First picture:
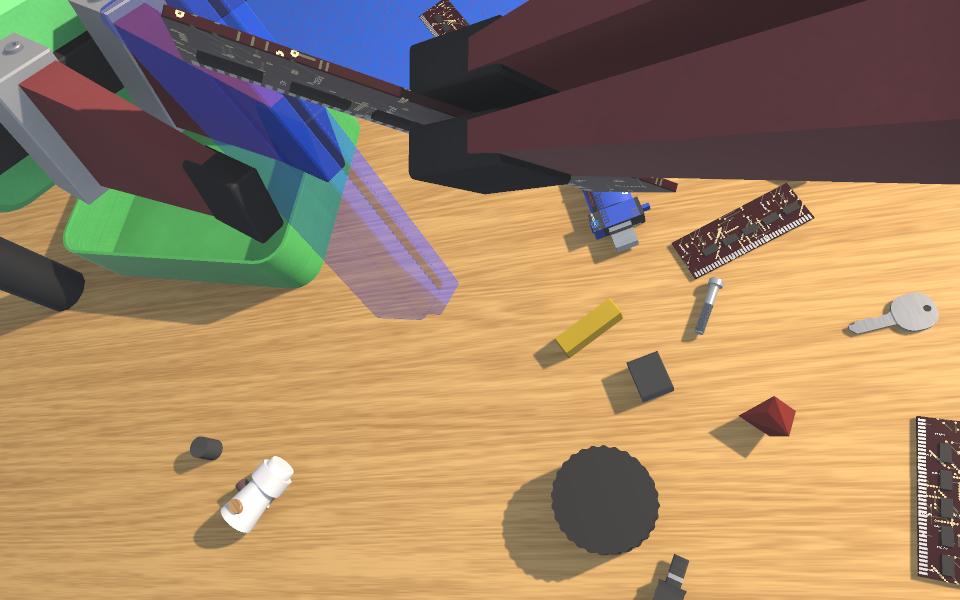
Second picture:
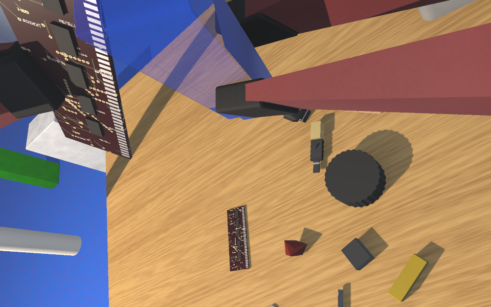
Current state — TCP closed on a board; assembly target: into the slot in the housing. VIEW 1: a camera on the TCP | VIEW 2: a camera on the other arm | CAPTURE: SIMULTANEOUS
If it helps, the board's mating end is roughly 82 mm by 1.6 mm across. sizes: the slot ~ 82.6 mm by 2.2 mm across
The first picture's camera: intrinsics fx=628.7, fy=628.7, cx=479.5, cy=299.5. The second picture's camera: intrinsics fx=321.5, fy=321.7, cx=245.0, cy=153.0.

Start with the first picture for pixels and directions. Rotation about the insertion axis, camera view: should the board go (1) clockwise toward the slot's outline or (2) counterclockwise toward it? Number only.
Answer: 1
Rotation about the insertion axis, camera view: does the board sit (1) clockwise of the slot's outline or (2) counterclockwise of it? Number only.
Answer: 2
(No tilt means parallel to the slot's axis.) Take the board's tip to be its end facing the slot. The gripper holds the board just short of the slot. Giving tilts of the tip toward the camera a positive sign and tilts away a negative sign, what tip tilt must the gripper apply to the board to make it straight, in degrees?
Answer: +31.6°
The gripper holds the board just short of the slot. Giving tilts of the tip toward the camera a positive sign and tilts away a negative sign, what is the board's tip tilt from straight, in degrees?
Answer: -31.6°
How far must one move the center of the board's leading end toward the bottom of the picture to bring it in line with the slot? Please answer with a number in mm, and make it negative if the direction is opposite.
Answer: 3.6
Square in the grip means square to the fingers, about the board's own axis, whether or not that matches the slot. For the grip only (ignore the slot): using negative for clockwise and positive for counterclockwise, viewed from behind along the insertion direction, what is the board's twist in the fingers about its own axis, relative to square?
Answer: -11.7°
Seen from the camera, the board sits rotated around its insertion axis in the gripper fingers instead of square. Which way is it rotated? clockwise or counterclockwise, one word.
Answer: clockwise
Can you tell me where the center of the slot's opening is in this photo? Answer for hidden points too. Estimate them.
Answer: (343, 163)
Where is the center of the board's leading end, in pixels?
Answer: (412, 130)
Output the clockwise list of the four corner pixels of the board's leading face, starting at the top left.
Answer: (197, 56), (584, 182), (582, 189), (195, 65)
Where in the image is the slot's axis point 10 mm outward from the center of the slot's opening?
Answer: (374, 157)
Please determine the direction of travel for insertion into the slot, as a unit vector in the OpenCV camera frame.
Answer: [-0.77, -0.01, 0.63]
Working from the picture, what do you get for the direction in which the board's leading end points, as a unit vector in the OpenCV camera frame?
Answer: [-0.34, -0.16, 0.93]
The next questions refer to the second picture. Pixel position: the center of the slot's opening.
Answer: (182, 79)
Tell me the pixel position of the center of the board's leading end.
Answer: (119, 96)
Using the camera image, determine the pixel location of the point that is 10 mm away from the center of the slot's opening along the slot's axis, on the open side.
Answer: (155, 85)
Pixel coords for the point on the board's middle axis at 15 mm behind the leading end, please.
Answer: (76, 81)
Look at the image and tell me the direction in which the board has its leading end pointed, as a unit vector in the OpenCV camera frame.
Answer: [0.94, 0.33, 0.02]
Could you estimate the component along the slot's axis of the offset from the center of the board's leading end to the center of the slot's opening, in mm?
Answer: 22.0
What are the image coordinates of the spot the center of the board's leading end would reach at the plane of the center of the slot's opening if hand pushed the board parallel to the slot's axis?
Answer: (179, 83)
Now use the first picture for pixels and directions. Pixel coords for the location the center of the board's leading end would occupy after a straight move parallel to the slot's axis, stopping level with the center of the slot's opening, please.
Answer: (341, 147)
